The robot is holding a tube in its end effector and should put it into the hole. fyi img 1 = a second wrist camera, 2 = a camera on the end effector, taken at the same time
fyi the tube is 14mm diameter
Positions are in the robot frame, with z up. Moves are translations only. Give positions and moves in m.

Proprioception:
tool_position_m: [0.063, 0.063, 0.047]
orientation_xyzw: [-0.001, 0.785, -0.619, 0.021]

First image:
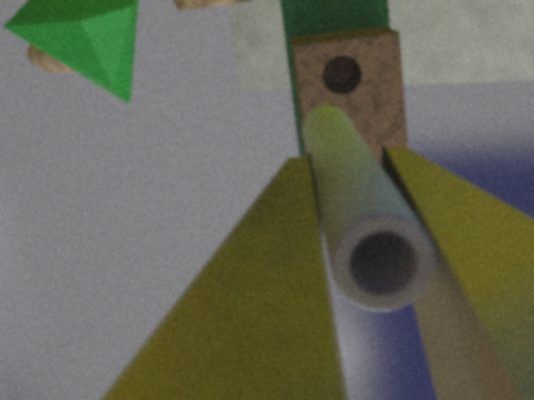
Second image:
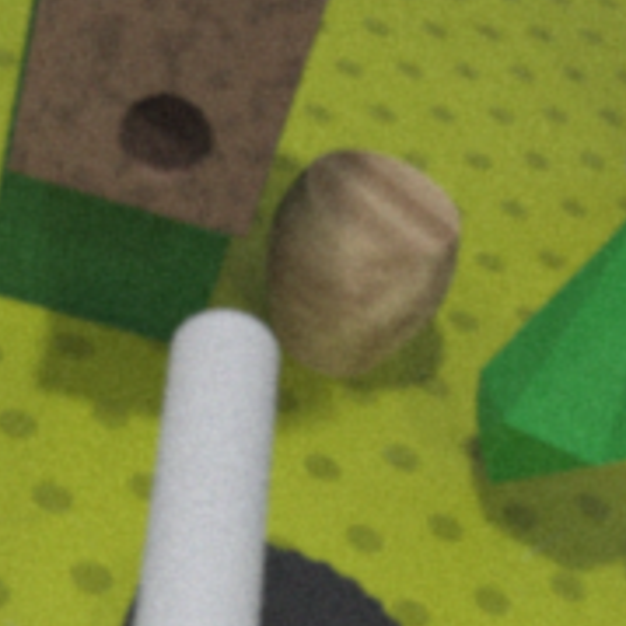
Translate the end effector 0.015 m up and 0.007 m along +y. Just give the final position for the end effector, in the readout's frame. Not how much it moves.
[0.063, 0.070, 0.062]
